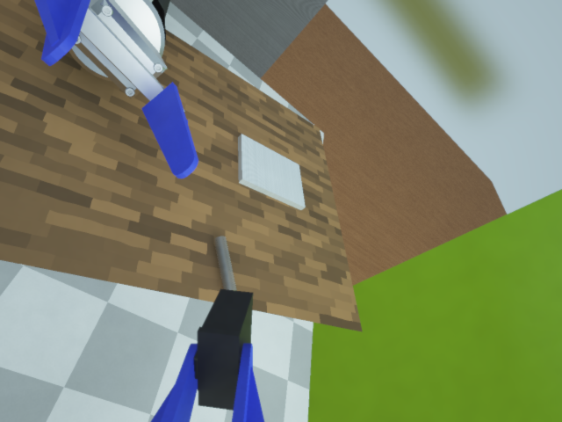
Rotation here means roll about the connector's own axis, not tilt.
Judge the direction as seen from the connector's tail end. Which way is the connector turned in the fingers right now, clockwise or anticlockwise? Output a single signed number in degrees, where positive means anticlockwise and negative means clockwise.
-4
